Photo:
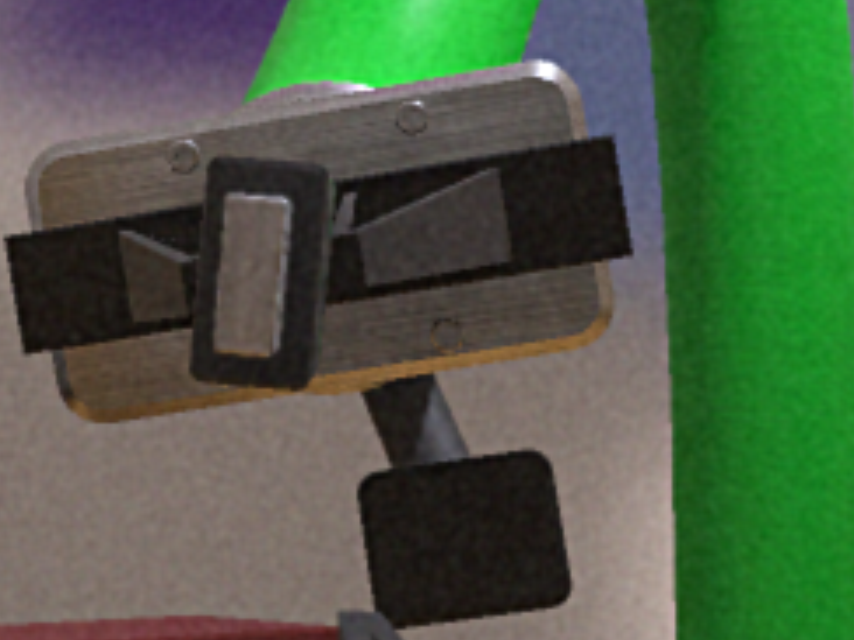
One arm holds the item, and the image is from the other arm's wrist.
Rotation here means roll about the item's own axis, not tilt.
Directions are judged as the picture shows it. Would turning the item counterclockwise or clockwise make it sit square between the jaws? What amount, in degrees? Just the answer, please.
14° counterclockwise
